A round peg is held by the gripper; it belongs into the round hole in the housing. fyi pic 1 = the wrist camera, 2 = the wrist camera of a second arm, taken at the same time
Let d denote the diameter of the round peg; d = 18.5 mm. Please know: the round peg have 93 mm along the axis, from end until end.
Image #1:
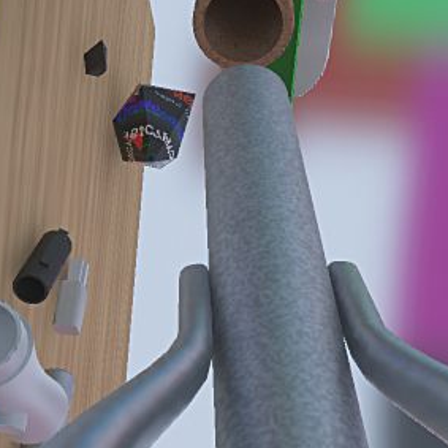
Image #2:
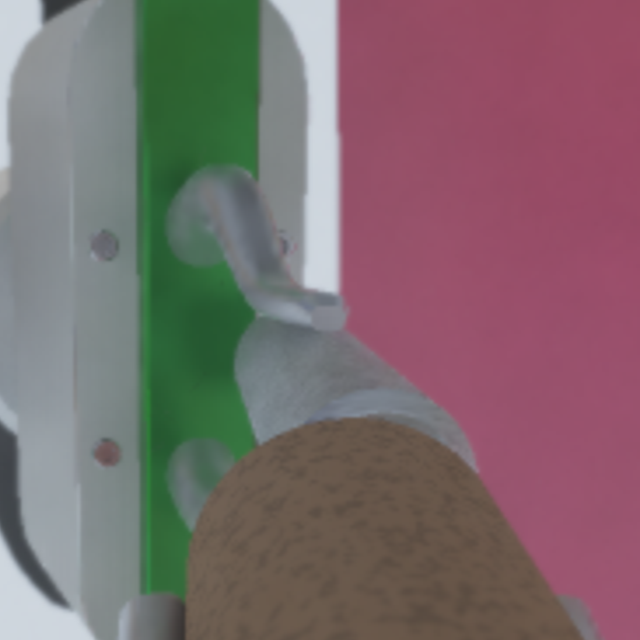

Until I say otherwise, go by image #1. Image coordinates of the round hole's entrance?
(242, 25)

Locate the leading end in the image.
(244, 100)

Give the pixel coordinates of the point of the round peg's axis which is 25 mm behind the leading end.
(253, 170)

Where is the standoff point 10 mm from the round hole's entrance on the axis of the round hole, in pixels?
(241, 45)

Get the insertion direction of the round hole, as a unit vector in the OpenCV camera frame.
[0.07, -0.73, 0.68]

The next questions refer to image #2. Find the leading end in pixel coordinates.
(382, 491)

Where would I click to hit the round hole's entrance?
(347, 571)

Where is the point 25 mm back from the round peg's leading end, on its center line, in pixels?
(347, 442)

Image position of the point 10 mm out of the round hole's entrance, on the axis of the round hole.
(334, 526)

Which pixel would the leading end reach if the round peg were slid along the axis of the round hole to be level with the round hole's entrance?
(421, 586)

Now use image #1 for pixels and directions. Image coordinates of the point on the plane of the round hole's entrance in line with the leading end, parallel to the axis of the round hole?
(247, 48)

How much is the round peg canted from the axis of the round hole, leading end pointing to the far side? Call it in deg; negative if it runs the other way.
+1.2

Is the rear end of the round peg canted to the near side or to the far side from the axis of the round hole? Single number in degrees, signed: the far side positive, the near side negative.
-1.2

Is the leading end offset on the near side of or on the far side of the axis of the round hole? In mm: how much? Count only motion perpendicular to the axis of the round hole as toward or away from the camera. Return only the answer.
5.6 mm to the far side

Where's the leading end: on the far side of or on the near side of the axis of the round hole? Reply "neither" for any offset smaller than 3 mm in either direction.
Far side

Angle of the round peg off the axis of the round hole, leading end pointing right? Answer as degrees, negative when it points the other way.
-5.4

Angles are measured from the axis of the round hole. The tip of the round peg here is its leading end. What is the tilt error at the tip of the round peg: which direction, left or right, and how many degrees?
Left, 5.4°
